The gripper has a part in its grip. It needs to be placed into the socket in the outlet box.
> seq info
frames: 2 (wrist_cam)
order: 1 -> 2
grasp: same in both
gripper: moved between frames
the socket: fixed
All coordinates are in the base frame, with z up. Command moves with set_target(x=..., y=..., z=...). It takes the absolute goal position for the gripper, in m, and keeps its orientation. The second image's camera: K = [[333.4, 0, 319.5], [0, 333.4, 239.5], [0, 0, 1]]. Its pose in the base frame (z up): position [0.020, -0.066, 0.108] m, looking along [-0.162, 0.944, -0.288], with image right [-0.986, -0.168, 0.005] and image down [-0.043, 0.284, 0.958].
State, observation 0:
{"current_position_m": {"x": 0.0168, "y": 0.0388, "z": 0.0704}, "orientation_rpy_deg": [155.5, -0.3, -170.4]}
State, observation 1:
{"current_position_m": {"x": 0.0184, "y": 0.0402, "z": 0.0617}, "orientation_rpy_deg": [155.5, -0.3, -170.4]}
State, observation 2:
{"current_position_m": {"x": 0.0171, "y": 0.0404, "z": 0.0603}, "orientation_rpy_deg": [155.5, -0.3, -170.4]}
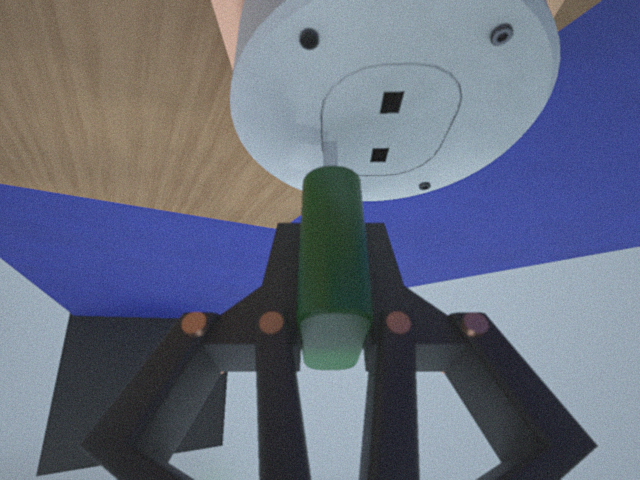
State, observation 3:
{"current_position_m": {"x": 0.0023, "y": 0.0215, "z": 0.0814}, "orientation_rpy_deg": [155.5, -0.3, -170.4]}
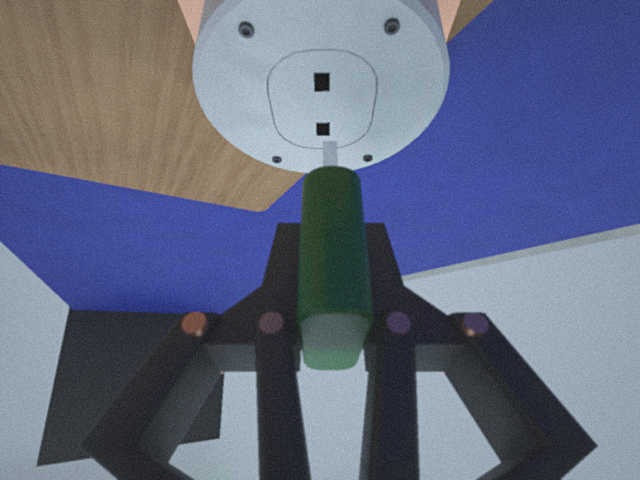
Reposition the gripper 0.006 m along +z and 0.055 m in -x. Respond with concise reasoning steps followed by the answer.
Now at {"x": 0.0023, "y": 0.0215, "z": 0.0814}
Move by {"x": -0.0550, "y": 0.0000, "z": 0.0060}
x: 0.0023 - 0.0550 = -0.0527
y: 0.0215 + 0.0000 = 0.0215
z: 0.0814 + 0.0060 = 0.0874
So: set_target(x=-0.0527, y=0.0215, z=0.0874)
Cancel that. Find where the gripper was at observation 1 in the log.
{"x": 0.0184, "y": 0.0402, "z": 0.0617}
